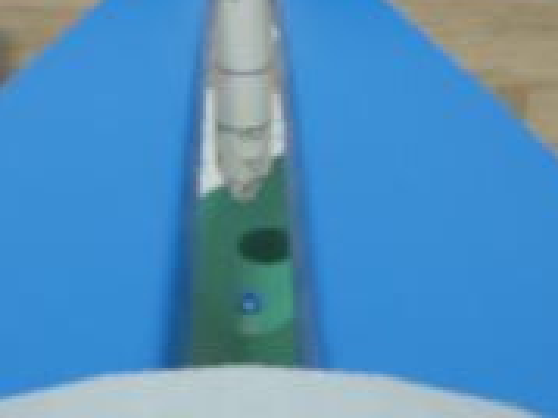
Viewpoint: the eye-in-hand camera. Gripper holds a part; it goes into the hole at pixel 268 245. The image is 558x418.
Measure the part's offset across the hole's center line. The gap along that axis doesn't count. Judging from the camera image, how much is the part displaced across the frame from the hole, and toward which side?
4 mm toward the left
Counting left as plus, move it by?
-4 mm
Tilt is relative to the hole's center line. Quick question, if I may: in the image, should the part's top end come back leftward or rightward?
It should come back 1.9° leftward.
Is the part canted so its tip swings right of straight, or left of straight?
Left
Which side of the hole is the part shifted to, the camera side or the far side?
The camera side, 13 mm.
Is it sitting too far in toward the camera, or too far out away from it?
Too far in toward the camera
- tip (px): (243, 194)
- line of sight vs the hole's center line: 56.2 degrees
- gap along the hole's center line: 19 mm
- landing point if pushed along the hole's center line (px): (246, 293)
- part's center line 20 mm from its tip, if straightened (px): (238, 82)
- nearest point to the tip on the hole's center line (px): (265, 151)
